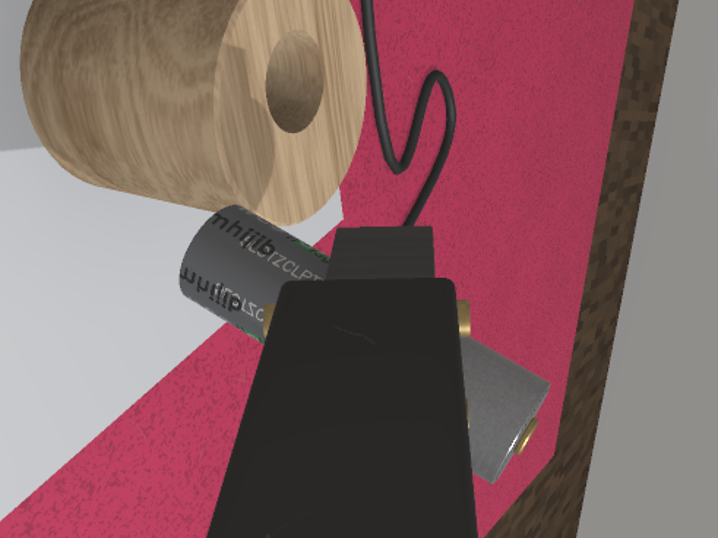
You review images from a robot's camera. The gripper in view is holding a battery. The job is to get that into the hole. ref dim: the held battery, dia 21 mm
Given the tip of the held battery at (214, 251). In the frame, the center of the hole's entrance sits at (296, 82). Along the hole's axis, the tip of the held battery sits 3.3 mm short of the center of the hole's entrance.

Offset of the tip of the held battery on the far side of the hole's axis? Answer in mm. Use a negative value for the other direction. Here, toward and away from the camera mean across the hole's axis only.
-23.3
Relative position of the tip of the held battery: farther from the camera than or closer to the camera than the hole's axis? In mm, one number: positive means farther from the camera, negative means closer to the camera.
-23.3
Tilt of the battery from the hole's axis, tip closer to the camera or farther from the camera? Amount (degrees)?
8.4 deg closer
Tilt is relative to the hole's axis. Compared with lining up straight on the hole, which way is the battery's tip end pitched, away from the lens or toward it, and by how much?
Toward the lens, 8.4°
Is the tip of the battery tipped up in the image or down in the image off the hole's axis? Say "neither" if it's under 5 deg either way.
Up
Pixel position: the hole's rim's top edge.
(304, 31)
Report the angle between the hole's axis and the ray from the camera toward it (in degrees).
55.1
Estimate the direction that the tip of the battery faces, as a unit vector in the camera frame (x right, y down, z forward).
[-0.85, -0.49, 0.21]
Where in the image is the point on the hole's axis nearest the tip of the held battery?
(308, 84)
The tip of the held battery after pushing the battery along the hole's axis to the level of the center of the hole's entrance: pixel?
(201, 248)
